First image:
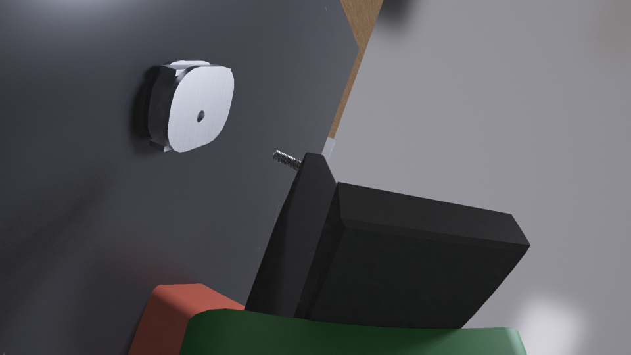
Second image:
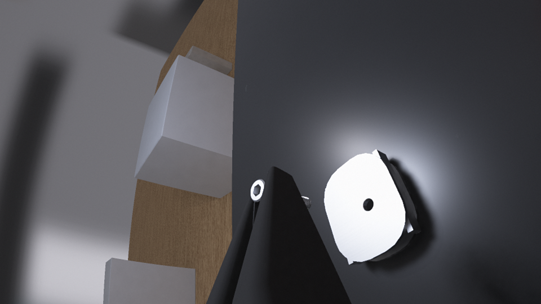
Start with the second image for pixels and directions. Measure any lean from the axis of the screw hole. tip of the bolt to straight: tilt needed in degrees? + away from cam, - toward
-4°
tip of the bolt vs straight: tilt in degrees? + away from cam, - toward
+4°
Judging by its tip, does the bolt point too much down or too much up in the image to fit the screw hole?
down
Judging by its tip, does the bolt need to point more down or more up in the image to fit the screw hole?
up
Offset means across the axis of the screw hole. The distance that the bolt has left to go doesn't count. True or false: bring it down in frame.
False
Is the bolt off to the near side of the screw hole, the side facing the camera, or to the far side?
near
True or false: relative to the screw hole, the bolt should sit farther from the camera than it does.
True
